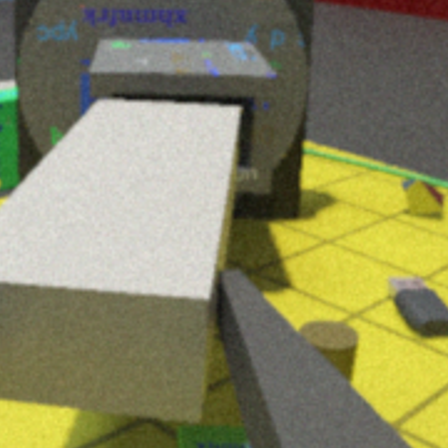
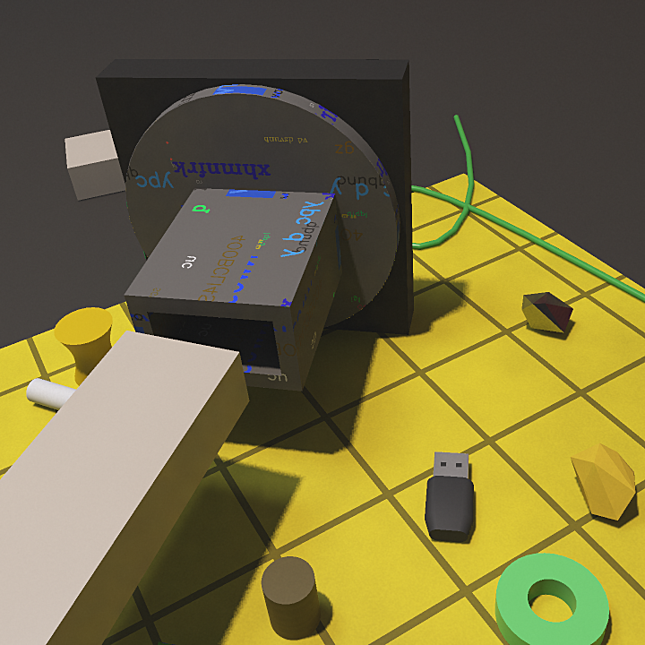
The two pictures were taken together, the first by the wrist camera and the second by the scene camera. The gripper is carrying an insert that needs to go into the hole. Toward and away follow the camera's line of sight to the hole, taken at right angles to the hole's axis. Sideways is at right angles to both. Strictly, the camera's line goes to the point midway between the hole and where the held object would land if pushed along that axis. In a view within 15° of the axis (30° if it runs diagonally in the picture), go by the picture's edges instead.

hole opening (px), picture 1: (182,132)
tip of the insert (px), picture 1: (167,139)
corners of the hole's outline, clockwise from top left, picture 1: (111,93), (255,96), (250,172), (110,168)
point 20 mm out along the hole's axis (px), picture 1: (185,151)
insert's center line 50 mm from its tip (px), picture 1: (142,193)
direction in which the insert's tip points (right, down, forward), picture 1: [0.19, -0.37, 0.91]
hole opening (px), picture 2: (214,344)
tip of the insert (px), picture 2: (188,365)
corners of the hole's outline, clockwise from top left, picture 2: (146,311), (272,321), (281,375), (162,364)
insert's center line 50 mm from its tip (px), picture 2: (101,485)
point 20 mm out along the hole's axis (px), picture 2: (194,386)
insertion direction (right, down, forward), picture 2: [0.21, -0.63, 0.75]
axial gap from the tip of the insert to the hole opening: 12.4 mm
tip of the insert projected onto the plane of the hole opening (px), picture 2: (200,340)
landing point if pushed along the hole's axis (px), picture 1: (166,128)

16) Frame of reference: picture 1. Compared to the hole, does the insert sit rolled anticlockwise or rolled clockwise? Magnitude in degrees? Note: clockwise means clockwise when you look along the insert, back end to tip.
0 degrees

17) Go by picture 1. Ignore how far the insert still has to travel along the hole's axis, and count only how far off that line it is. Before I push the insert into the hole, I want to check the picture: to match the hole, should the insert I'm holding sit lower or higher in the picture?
lower

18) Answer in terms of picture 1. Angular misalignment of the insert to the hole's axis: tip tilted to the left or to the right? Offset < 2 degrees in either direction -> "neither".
right

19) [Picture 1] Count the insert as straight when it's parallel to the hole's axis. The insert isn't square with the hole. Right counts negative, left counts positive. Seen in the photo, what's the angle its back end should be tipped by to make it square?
-8°

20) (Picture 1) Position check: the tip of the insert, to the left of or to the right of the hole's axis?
left

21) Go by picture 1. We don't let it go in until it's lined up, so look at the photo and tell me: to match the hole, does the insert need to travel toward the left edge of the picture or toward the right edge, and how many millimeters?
Toward the right edge, 4.7 mm

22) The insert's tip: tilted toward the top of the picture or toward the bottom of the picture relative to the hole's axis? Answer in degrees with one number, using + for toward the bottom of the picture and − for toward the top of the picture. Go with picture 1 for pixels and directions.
0

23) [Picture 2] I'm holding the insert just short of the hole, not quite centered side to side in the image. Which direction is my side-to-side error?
Leftward.

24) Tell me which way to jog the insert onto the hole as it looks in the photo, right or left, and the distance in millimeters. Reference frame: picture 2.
Right, 4.7 millimeters
